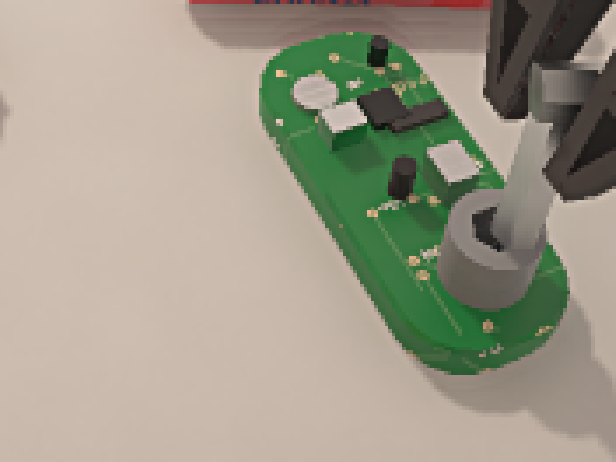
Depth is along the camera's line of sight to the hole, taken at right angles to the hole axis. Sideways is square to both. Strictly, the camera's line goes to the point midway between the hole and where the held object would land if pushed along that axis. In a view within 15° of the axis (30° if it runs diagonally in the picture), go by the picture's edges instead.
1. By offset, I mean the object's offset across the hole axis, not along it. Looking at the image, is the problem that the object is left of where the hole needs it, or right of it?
It's right of it.
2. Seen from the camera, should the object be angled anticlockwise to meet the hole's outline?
Yes
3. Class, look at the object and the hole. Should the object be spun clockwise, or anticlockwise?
anticlockwise
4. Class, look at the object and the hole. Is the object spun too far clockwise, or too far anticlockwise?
clockwise
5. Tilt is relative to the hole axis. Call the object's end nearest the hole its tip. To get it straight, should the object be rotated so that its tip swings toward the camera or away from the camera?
Toward the camera
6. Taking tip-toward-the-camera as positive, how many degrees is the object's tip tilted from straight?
-3 degrees
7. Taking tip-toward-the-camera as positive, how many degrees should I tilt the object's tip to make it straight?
3 degrees
